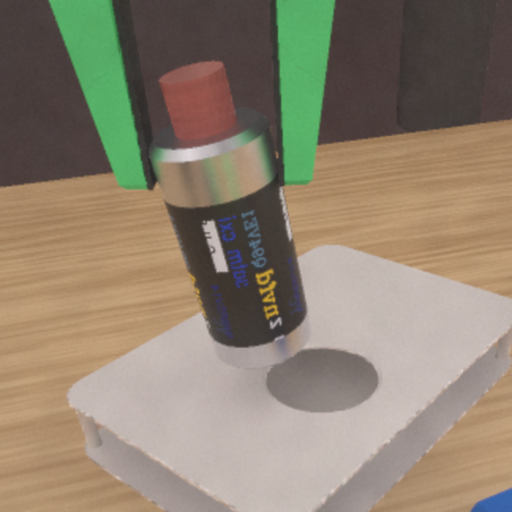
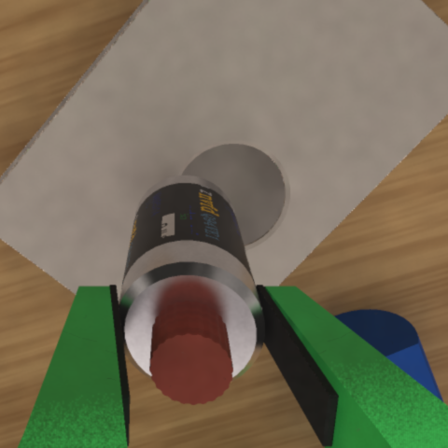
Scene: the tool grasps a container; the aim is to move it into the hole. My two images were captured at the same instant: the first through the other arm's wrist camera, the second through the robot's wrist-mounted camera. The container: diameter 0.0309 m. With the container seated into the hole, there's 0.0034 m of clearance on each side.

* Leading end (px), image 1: (264, 343)
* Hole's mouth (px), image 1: (322, 375)
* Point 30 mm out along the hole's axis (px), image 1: (321, 293)
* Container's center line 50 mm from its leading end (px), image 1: (221, 183)
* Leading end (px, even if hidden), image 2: (184, 220)
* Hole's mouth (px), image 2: (230, 198)
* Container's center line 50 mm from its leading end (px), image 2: (187, 300)
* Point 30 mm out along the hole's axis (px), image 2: (257, 229)
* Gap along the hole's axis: 14.7 mm
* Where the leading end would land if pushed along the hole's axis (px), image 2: (176, 205)
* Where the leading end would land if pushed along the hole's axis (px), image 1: (267, 381)

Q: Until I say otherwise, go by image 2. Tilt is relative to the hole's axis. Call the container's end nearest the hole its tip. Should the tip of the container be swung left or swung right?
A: It should be swung left.

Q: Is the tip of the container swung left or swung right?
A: It's swung right.

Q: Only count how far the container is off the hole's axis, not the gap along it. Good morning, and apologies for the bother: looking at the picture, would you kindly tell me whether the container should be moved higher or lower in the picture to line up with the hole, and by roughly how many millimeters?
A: Higher, by 2.6 mm

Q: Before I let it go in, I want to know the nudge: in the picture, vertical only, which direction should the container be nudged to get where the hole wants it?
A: Up

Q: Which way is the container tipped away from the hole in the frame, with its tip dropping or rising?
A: rising
